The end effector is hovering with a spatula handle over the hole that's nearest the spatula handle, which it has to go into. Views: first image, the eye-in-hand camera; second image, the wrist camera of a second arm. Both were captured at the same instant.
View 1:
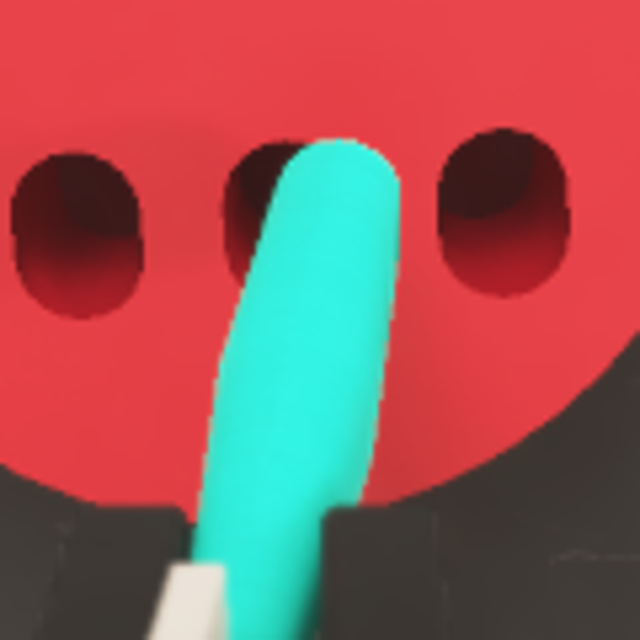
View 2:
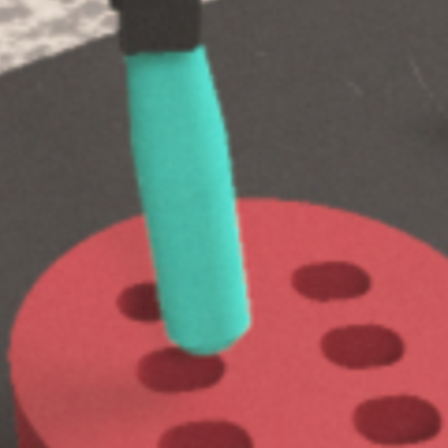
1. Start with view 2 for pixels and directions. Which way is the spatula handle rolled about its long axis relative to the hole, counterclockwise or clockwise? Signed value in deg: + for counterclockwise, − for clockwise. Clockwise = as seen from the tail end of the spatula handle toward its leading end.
-3

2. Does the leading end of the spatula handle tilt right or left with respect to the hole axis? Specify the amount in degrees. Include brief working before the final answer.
Leading end at [210, 342]
50 mm back along its center line: [173, 110]
If it were straight, that would be at [217, 118]
The difference has a component of 44.1 px left
At about 5.9 px/mm, that's 44.1 / 5.9 = 7.5 mm
Its tail end leans asin(7.5 / 50) = 9° that way, so its leading end points right
=> right, 9°

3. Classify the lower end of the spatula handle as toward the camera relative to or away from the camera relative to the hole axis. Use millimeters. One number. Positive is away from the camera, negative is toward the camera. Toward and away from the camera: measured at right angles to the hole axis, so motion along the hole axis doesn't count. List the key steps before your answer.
View 2: leading end at [210, 342], hole at [180, 368]
View 1: leading end at [342, 205], hole at [289, 225]
Let g be the gap along the axis, d the offset away from view 2's camera, and s the offset to the right in view 2
s ≈ 5.7 mm
In view 2 it looks 5.2 mm out along the axis: 0.75 g + 0.66 d - 0.01 s = 5.2
In view 1 it looks 5.0 mm across the axis (right is positive): -0.99 d + 0.11 s = 5.0
Solving: g = 10.9 mm, d = -4.4 mm
=> -4.4

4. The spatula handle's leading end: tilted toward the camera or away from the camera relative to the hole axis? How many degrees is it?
toward, 4°
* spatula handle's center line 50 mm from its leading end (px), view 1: [287, 452]
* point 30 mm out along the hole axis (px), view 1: [284, 308]
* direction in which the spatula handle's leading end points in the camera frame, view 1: [0.09, -0.34, 0.94]
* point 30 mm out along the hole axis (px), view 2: [182, 248]
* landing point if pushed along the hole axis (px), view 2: [208, 384]
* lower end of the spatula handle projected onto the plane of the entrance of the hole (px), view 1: [341, 180]

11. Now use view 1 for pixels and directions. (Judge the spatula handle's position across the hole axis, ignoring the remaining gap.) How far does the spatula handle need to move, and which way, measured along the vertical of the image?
4.8 mm toward the bottom

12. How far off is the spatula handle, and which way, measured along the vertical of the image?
4.8 mm toward the top

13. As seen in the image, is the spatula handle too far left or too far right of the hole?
Too far right

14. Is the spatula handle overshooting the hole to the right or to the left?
right

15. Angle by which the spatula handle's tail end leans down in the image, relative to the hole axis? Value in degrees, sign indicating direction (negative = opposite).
8

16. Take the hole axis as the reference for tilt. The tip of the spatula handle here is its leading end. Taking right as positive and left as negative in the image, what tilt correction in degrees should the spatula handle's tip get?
-5°

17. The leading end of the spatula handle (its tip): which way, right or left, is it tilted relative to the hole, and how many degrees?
Right, 5°
